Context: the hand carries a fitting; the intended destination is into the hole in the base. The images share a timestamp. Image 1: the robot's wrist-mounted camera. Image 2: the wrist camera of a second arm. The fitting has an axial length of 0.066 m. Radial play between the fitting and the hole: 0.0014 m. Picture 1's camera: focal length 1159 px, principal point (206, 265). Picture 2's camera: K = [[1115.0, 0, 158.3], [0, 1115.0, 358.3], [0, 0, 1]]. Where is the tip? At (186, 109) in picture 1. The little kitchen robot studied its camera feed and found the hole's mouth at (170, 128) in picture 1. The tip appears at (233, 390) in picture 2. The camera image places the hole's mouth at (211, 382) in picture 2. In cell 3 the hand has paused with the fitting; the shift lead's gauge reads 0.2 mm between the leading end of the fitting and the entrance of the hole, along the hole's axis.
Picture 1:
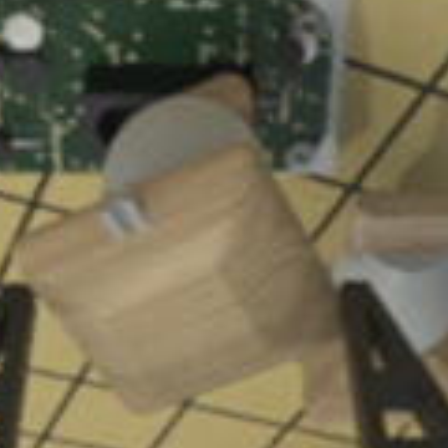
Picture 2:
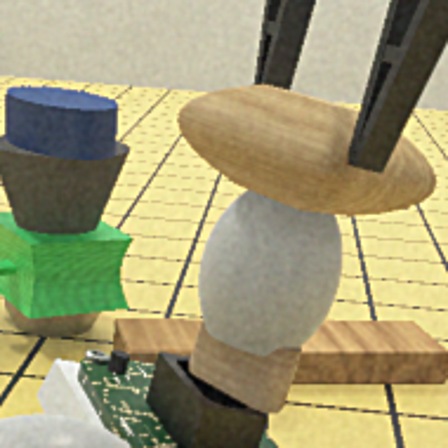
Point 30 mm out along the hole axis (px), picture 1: (168, 217)
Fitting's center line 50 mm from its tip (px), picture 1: (186, 268)
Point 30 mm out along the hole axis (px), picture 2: (249, 256)
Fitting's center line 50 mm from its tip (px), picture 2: (300, 173)
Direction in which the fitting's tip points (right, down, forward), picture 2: [-0.26, 0.92, 0.28]
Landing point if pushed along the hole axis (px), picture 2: (233, 391)
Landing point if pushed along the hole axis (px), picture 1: (186, 109)
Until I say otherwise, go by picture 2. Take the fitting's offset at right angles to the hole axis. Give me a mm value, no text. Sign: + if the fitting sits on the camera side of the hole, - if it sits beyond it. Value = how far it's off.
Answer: 1.2
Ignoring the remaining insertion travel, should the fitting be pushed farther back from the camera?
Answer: Yes.
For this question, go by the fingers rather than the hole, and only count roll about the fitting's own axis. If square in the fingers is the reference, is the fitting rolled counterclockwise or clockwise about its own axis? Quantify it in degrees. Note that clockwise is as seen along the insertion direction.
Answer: Counterclockwise, 27 degrees
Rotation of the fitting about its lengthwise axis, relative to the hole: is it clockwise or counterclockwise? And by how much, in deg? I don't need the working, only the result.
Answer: Counterclockwise, 27 degrees
